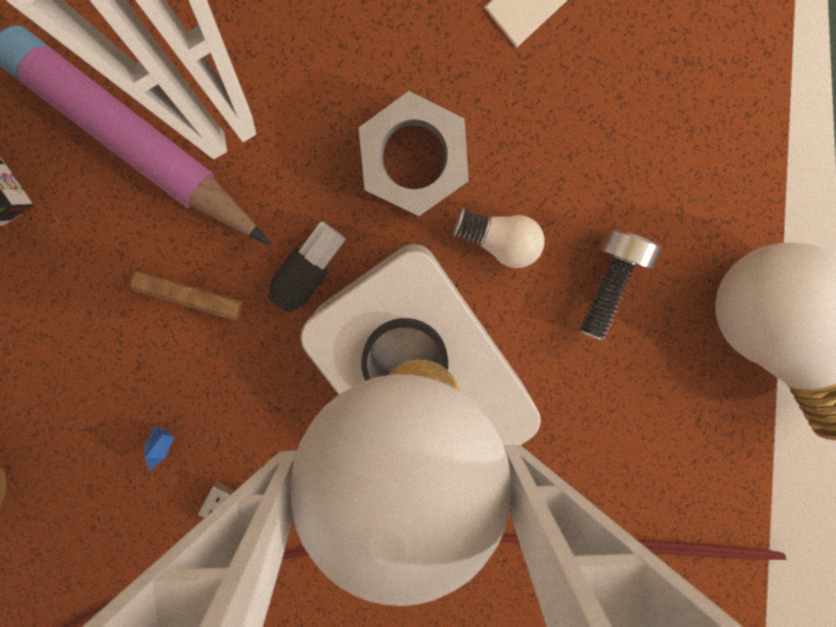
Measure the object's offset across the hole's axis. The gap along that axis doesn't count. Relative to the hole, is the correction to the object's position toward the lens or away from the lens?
Toward the lens

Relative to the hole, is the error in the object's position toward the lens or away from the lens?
Away from the lens

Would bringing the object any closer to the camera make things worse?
No

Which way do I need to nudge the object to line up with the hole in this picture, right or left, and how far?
Left, 5.4 mm

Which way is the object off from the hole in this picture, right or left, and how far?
Right, 5.4 mm

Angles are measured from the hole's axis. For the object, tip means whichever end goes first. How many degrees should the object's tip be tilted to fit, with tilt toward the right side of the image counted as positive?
-5.3°
